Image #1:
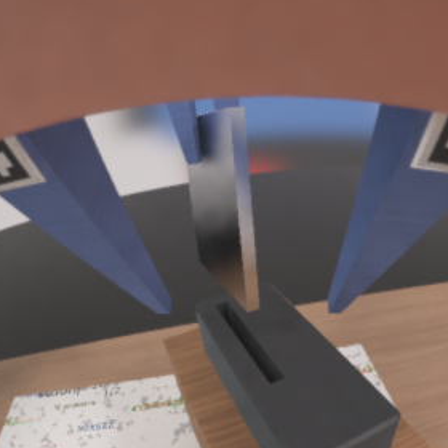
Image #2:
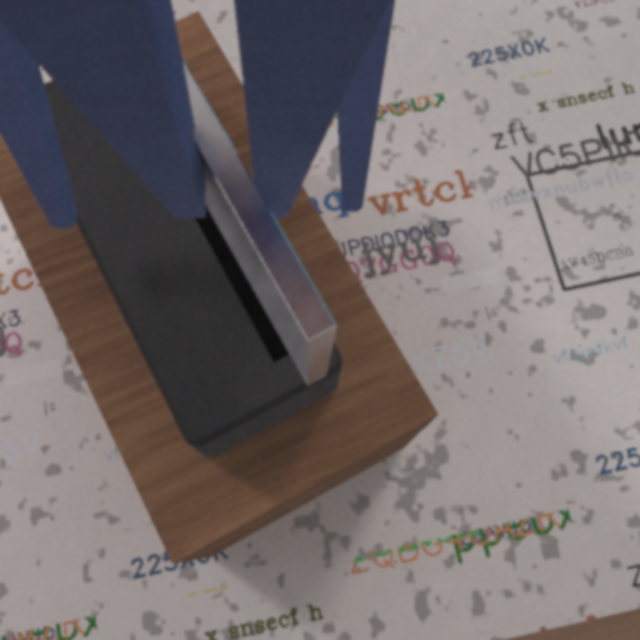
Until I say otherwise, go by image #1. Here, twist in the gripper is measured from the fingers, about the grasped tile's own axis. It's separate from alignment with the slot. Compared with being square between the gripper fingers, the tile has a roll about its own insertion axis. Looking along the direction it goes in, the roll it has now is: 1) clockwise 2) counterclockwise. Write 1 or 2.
2

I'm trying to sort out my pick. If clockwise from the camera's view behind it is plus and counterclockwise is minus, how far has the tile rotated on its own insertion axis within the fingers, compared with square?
-29°

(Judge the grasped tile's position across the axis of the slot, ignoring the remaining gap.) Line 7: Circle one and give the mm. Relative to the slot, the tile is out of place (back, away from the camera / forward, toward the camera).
Back, away from the camera, 11.7 mm

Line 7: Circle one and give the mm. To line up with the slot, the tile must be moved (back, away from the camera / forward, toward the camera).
Forward, toward the camera, 11.7 mm

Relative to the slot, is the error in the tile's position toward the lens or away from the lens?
Away from the lens

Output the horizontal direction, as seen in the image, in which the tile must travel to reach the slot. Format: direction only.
right

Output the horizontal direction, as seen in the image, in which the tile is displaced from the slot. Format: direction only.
left

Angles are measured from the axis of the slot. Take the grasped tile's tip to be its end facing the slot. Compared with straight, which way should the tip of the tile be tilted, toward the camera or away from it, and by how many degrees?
Away from the camera, 5°

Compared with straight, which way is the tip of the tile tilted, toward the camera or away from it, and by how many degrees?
Toward the camera, 5°
